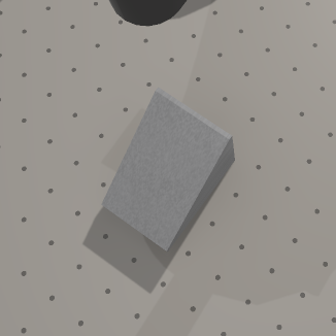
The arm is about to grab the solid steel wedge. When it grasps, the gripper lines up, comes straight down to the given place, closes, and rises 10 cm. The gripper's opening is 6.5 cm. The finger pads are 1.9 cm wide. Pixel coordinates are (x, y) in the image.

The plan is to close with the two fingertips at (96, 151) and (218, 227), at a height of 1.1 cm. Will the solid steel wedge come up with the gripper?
Yes
